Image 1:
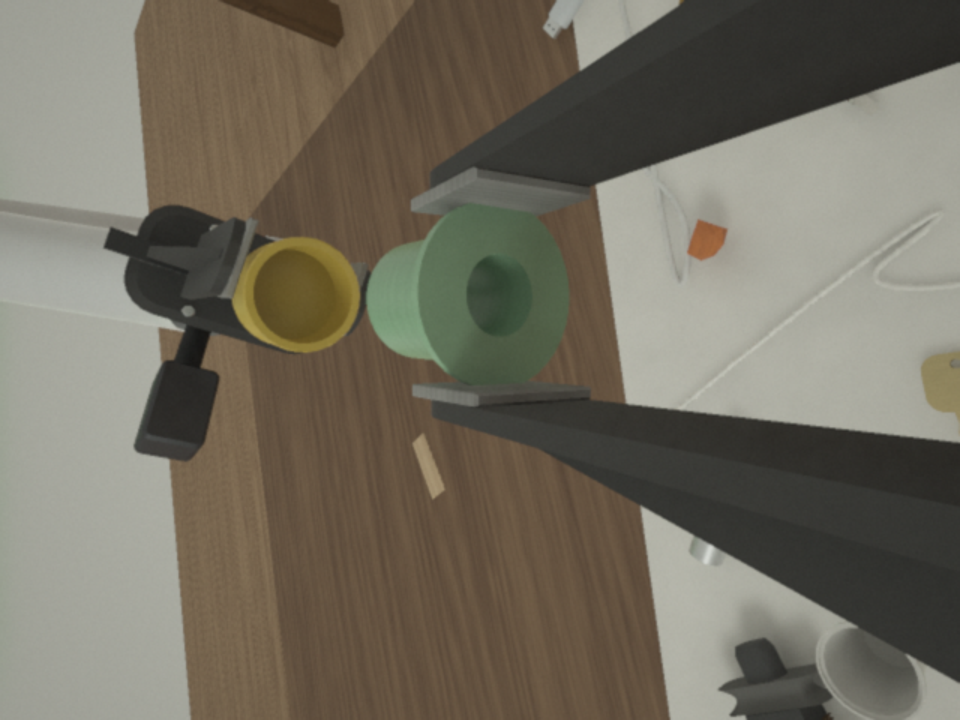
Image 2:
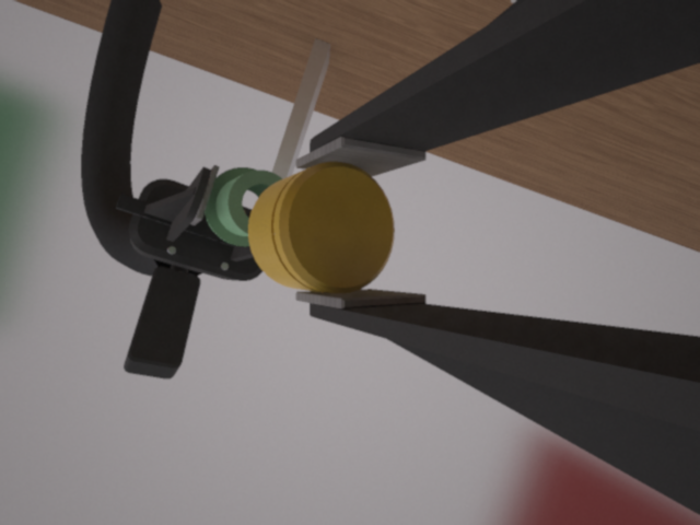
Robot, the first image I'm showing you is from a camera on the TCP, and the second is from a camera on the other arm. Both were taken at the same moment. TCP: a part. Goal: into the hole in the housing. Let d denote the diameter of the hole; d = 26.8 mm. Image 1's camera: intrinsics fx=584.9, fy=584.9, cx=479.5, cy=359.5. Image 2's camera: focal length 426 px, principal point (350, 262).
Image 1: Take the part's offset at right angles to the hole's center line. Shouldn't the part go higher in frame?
Yes
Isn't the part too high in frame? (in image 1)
No
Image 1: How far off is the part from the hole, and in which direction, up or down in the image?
1 mm down
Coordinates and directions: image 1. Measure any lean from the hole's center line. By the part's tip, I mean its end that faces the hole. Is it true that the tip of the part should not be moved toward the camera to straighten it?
Yes
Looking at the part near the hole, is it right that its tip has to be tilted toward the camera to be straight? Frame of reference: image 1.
No
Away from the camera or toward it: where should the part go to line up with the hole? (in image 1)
Toward it
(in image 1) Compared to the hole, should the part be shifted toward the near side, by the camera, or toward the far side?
Toward the near side, 14 mm.
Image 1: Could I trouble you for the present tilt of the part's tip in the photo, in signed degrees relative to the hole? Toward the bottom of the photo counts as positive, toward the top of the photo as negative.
+3°
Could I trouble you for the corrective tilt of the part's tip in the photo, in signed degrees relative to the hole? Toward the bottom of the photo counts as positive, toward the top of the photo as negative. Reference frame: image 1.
-3°
